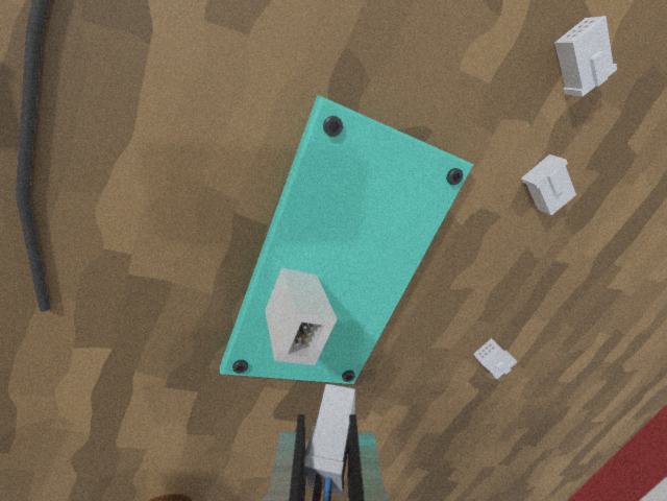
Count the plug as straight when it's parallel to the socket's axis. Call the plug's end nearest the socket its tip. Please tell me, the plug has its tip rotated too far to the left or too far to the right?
Too far to the right.
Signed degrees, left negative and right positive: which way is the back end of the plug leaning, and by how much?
-29.9°
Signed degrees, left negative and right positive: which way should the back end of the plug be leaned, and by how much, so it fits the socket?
+29.9°
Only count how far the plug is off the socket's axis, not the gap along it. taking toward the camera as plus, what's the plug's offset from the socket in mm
-2 mm
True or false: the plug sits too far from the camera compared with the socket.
True
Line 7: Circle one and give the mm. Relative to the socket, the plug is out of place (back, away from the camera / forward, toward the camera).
Back, away from the camera, 2 mm
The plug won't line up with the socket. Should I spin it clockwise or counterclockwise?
Spin it 25.7° clockwise.
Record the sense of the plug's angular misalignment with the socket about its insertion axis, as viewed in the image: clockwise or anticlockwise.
anticlockwise
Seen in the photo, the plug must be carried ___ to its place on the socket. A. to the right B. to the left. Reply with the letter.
B
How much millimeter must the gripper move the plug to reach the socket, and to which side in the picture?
4 mm to the left
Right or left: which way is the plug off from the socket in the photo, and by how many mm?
Right, 4 mm
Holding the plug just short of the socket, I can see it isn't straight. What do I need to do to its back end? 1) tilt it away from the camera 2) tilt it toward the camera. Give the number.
2
